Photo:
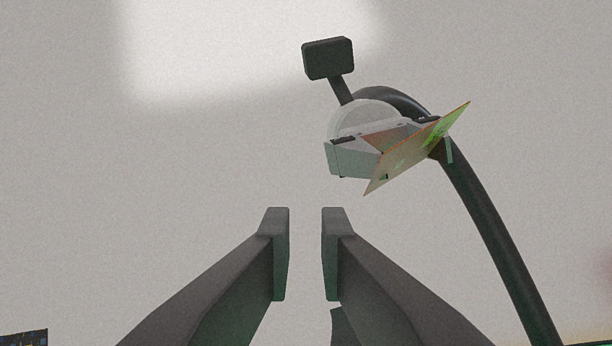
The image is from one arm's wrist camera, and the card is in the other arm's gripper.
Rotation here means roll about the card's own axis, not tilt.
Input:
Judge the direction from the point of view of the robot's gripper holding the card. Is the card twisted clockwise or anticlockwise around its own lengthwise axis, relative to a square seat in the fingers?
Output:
clockwise
